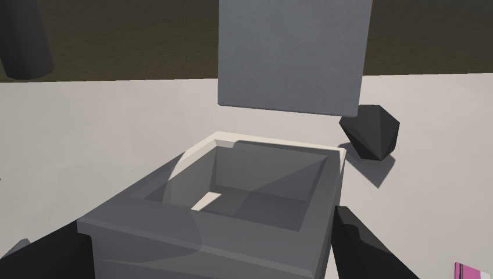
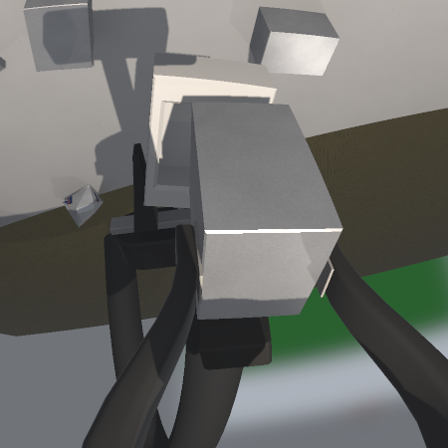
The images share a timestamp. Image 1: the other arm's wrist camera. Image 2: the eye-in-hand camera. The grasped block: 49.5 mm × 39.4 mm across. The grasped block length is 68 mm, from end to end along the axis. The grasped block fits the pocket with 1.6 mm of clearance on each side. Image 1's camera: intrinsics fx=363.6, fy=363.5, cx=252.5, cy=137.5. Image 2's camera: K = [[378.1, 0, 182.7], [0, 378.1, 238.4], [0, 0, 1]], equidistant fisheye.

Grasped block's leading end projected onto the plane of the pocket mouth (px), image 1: (288, 158)
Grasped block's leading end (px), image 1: (293, 96)
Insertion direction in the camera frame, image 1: [-0.04, 0.95, 0.30]
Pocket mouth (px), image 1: (244, 172)
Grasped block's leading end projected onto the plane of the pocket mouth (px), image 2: (228, 122)
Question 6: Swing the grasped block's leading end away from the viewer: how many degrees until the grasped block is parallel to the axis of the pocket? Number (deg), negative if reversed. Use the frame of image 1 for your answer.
0
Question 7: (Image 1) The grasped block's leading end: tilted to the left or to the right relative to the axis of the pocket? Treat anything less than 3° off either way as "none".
none
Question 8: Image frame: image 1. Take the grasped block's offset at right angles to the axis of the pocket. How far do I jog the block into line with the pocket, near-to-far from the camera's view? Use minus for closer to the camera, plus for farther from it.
-16.2 mm
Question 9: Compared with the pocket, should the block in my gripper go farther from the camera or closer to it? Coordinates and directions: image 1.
It should go closer to the camera.
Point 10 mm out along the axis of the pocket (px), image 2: (203, 164)
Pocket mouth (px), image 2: (202, 152)
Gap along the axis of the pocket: 22.7 mm
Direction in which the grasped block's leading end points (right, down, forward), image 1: [-0.04, 0.95, 0.30]
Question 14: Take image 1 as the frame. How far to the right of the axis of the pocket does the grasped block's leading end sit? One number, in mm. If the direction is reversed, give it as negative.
+14.7
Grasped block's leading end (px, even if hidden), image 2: (235, 150)
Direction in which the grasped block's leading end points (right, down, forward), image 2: [-0.03, -0.77, 0.64]
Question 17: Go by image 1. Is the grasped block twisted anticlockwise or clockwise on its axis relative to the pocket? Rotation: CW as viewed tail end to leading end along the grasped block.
Anticlockwise
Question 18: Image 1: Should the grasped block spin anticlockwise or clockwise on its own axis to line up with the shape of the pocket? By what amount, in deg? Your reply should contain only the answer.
Clockwise, 6°
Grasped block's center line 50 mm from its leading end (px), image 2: (253, 238)
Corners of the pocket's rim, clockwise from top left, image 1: (139, 194), (216, 141), (322, 156), (292, 225)
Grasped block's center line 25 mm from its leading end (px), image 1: (299, 20)
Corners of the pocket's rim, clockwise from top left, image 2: (165, 104), (254, 113), (232, 192), (156, 187)
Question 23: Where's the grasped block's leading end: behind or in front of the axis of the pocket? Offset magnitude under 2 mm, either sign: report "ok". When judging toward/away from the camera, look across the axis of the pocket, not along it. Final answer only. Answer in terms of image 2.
In front
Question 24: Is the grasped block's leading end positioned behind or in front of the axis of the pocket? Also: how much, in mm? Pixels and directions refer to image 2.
In front, 15.4 mm
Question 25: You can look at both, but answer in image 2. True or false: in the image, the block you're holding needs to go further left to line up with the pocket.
True
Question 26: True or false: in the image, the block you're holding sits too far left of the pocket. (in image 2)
False
